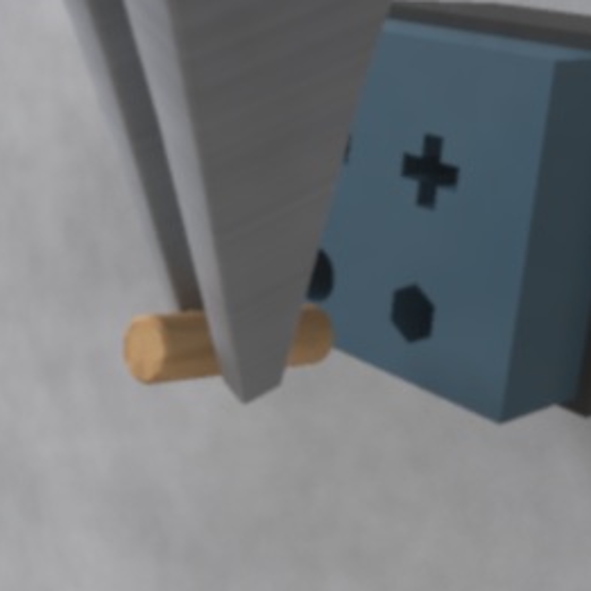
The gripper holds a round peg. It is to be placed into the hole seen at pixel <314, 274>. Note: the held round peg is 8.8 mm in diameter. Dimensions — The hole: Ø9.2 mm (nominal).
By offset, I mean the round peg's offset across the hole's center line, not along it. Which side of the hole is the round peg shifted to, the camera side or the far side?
The camera side, 9 mm.
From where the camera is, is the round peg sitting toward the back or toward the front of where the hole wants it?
front
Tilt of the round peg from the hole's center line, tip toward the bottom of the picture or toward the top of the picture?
Down
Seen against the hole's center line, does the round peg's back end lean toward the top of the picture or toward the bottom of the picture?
Up
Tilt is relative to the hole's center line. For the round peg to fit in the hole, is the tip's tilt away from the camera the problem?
Yes
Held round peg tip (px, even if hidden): (312, 334)
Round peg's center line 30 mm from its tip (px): (164, 348)
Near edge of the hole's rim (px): (333, 269)
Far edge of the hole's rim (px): (296, 278)
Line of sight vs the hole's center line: 48°
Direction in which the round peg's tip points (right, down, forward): [0.64, -0.03, 0.77]
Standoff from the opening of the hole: 11 mm
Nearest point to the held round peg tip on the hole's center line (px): (261, 284)
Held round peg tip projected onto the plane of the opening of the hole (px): (365, 321)
